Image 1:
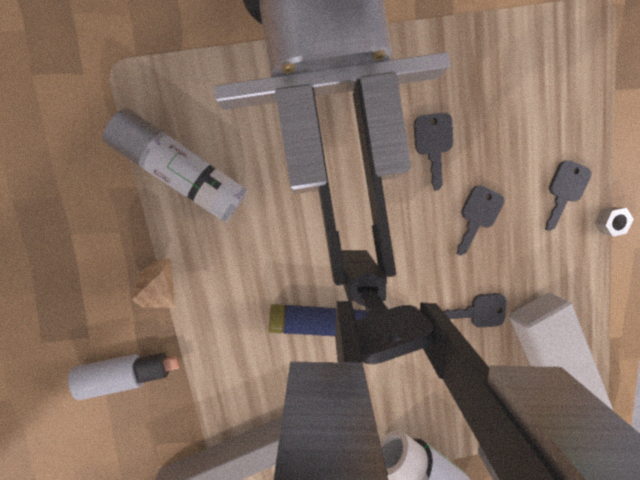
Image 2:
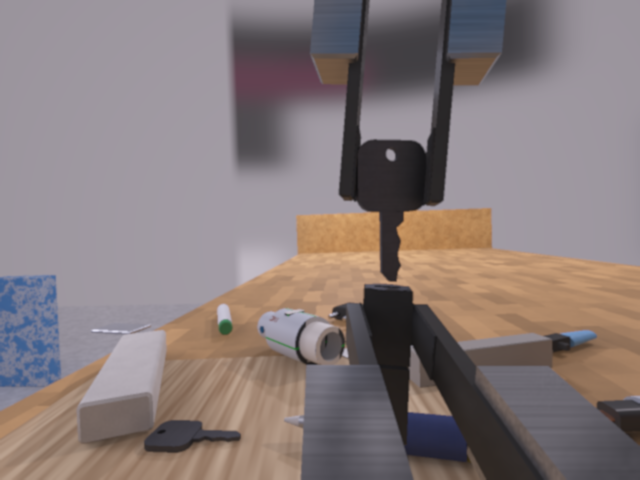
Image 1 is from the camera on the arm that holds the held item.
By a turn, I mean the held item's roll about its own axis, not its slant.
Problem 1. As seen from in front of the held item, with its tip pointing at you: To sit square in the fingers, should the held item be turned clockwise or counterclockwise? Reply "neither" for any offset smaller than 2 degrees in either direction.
Counterclockwise
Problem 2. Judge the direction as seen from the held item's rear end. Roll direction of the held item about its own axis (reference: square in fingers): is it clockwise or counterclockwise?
Counterclockwise
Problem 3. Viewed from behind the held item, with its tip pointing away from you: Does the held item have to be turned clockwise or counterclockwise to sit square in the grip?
Clockwise
